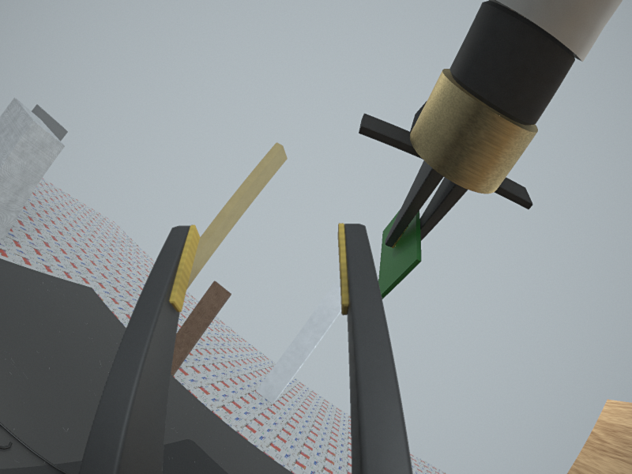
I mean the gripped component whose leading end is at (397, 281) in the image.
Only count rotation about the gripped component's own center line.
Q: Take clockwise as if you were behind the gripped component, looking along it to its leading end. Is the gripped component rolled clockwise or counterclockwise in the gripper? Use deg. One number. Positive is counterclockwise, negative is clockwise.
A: 6

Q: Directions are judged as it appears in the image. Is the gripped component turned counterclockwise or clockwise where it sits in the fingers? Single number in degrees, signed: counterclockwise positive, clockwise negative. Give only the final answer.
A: -6

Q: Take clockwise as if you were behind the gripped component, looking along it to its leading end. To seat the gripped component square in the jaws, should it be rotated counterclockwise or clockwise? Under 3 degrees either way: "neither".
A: clockwise

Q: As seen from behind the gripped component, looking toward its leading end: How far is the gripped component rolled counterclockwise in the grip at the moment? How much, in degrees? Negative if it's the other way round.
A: 6
